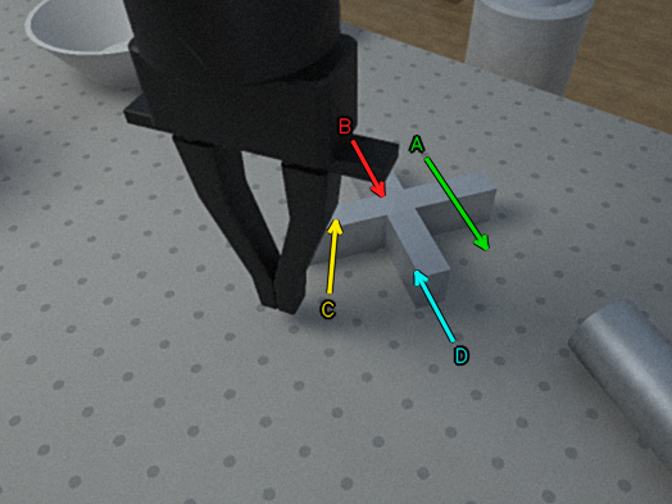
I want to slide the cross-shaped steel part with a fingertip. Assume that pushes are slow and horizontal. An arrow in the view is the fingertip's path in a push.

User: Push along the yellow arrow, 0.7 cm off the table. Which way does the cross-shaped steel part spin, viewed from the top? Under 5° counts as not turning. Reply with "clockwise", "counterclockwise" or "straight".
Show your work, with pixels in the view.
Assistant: The push goes from (329, 292) to (335, 221).
In the view, it goes mostly up.
The center of mass is at (394, 218). Projected to the push's height, it's at (393, 225).
The push's line passes left of the center of mass.
Pushing up, left of the center of mass, turns it clockwise.
Answer: clockwise
